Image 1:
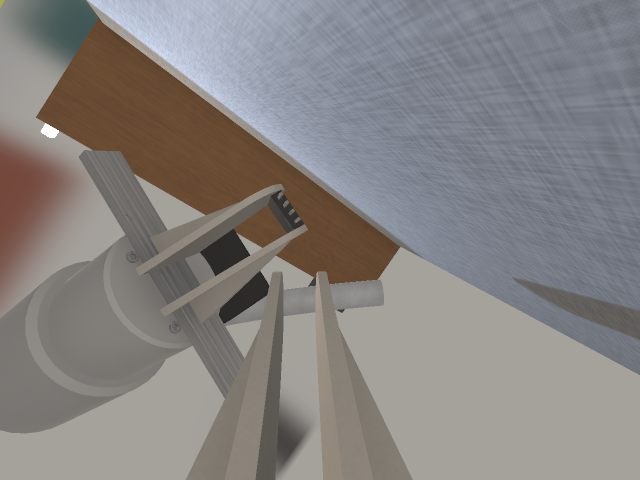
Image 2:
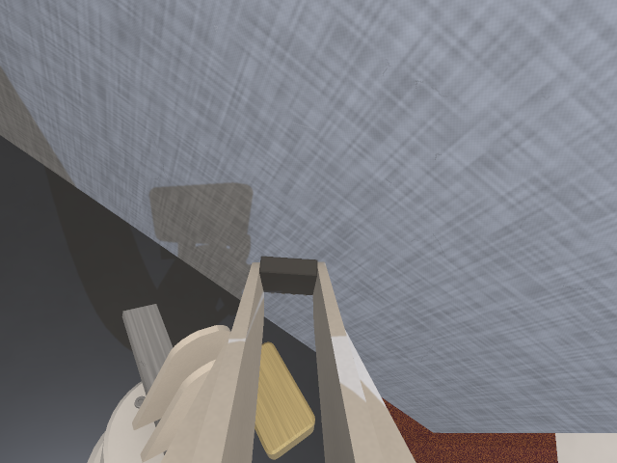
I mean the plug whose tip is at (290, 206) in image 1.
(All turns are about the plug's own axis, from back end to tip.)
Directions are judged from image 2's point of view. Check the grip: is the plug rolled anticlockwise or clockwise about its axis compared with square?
Clockwise
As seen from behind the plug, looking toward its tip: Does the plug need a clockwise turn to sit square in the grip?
No
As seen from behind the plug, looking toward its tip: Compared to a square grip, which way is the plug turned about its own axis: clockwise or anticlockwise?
Clockwise
